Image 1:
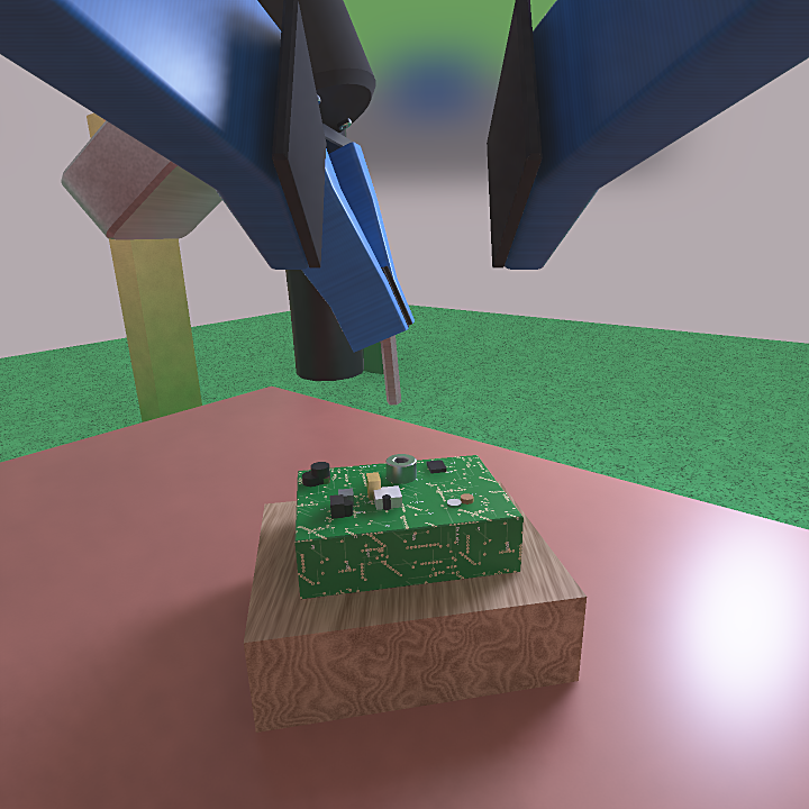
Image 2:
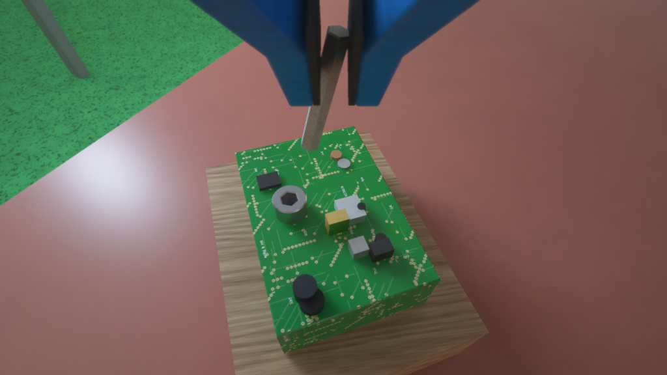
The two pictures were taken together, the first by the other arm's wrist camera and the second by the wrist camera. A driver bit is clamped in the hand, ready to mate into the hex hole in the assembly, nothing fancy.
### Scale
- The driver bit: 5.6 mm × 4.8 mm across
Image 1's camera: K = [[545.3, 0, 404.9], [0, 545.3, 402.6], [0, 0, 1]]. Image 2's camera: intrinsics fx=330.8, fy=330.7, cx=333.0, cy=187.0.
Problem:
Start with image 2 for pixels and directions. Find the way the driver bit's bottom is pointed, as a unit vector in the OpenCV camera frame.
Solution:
[-0.24, 0.58, 0.78]
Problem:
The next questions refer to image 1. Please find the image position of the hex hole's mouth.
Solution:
(401, 459)
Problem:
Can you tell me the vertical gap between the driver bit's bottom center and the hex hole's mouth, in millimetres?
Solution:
27 mm
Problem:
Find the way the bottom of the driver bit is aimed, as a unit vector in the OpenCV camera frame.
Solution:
[0.08, 0.86, 0.51]
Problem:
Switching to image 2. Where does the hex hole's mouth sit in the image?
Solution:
(289, 198)
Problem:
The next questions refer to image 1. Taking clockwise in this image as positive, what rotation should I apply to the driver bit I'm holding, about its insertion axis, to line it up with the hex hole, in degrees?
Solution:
-19°
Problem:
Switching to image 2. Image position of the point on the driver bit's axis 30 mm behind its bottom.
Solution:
(333, 52)
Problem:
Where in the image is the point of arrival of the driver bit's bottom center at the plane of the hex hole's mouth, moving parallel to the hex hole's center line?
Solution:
(312, 199)
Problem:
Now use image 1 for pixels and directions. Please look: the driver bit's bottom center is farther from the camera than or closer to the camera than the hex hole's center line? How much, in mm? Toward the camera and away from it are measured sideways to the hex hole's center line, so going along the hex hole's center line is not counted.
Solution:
Closer, 8 mm
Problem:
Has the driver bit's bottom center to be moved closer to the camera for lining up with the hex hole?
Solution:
No
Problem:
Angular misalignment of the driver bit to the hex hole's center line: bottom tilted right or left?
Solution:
Right
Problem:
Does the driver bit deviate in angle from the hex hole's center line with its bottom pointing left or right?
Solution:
Right
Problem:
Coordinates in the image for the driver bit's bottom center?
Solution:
(394, 402)
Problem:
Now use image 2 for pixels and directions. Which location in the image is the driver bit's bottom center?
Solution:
(309, 145)
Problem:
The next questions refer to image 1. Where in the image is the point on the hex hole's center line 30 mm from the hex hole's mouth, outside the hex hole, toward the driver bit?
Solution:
(399, 388)
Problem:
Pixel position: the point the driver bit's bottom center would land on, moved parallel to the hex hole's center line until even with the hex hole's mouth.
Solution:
(396, 468)
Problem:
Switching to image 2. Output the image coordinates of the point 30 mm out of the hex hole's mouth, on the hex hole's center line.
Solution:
(280, 135)
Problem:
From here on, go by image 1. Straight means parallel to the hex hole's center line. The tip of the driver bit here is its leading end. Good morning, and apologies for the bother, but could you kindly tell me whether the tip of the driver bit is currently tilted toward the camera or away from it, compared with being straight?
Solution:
Away
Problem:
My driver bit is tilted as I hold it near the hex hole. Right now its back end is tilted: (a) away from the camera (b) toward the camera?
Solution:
b
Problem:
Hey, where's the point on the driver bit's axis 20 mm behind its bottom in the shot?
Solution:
(389, 353)
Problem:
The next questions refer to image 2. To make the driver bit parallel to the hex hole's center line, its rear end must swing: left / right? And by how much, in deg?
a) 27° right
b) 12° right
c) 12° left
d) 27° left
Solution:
c
